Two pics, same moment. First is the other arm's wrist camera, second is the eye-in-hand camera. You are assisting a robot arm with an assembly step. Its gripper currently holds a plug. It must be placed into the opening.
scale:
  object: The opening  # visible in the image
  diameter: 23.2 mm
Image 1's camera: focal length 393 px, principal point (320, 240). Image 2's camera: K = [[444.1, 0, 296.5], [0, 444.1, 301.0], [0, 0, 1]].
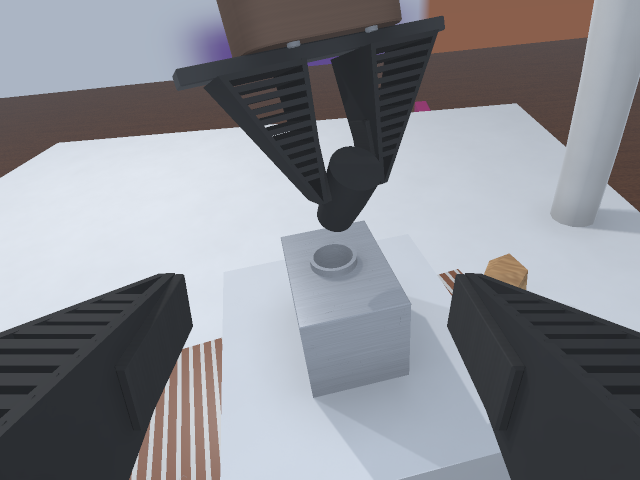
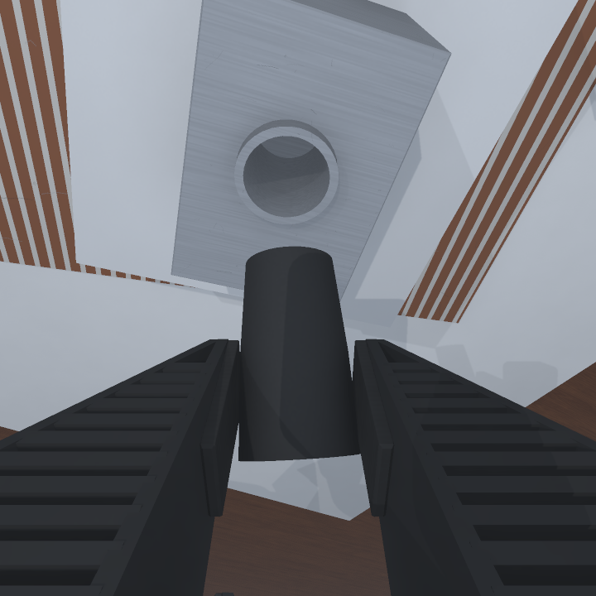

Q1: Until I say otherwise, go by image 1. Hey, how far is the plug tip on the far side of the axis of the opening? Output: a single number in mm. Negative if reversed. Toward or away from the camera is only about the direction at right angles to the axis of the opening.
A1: -5.2
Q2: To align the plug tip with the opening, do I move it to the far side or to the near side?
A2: Far side
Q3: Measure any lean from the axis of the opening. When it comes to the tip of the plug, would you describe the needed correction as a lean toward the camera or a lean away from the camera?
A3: Toward
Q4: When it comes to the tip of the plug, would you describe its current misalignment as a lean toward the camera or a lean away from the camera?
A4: Away
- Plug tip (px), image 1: (335, 215)
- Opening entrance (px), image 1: (333, 255)
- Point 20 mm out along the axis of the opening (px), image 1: (329, 227)
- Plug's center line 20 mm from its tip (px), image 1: (344, 194)
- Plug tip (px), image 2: (289, 264)
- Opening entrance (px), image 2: (286, 179)
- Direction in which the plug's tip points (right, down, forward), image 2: [-0.06, -0.95, 0.29]
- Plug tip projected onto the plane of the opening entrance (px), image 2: (290, 200)
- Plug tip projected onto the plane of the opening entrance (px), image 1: (339, 260)
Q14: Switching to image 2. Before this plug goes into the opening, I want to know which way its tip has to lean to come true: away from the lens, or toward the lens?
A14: Away from the lens
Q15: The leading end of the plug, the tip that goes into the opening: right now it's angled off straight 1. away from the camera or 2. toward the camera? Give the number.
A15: 2
